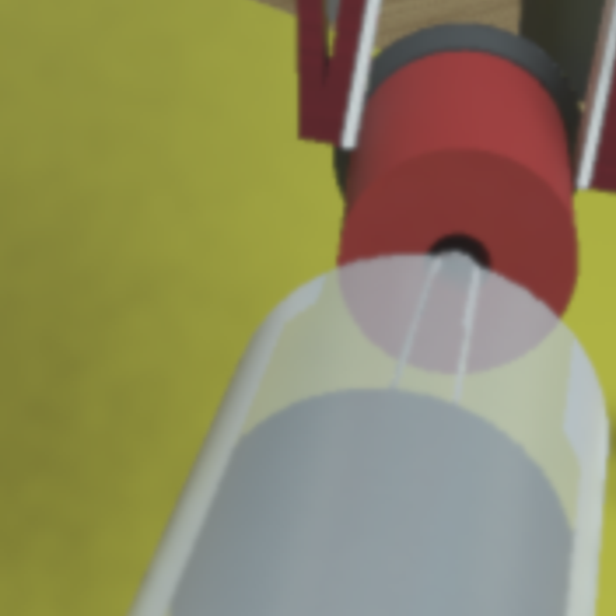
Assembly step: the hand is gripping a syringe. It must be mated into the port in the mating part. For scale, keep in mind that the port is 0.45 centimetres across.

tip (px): [454, 276]
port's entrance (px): [457, 264]
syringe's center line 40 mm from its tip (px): [374, 594]
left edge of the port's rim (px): [423, 265]
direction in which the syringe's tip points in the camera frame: [0.19, -0.51, 0.84]
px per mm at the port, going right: 15.2
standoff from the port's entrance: 6.3 mm
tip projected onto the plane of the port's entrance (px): [454, 239]
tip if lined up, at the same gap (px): [457, 302]

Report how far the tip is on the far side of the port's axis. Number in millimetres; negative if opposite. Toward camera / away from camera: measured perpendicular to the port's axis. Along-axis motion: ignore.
-1.8

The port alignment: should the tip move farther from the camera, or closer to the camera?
farther

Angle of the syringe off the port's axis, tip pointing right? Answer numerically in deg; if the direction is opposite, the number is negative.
5

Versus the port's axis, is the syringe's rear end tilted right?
no
